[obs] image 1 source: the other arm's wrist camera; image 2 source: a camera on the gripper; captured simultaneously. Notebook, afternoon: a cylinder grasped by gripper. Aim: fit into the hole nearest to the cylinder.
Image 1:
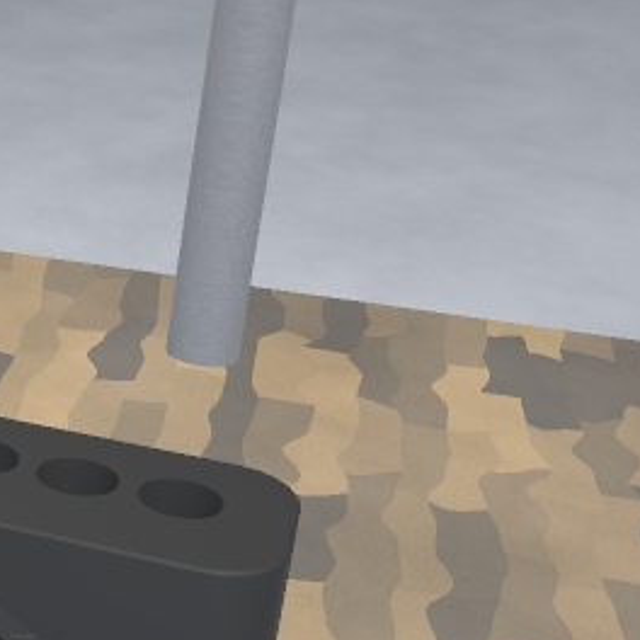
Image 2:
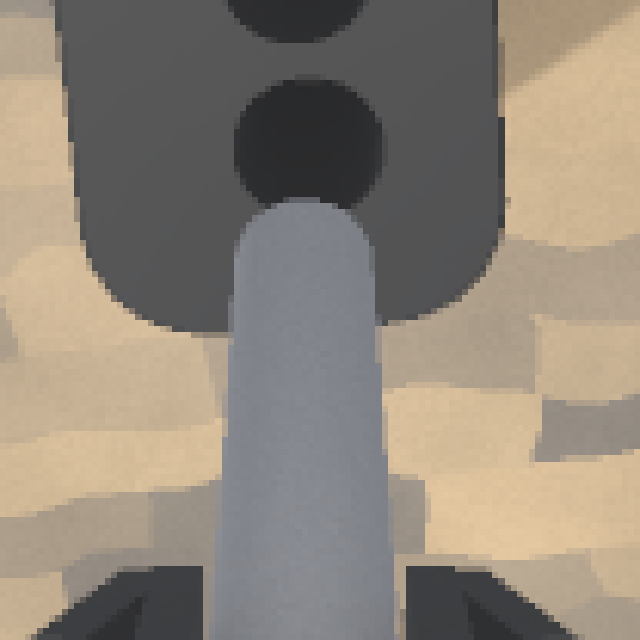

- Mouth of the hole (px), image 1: [180, 498]
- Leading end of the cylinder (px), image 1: [202, 353]
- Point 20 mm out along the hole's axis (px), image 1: [196, 391]
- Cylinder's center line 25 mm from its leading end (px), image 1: [224, 205]
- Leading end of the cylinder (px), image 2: [303, 263]
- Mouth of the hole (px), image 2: [308, 149]
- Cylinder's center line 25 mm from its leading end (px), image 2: [304, 398]
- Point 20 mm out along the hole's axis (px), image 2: [309, 231]
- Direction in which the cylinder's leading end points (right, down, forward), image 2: [0.00, -0.40, 0.91]
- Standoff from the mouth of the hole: 26.9 mm
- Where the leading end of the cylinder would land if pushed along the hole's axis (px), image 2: [303, 149]
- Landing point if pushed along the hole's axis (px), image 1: [179, 499]
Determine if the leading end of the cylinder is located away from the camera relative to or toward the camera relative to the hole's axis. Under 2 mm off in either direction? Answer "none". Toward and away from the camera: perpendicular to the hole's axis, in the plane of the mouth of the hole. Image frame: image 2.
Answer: none
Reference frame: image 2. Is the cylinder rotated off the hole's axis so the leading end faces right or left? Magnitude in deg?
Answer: 0°
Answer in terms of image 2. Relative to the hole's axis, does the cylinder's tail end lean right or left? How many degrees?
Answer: 0°
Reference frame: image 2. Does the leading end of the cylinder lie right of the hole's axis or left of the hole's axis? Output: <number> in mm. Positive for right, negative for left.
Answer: -0.5
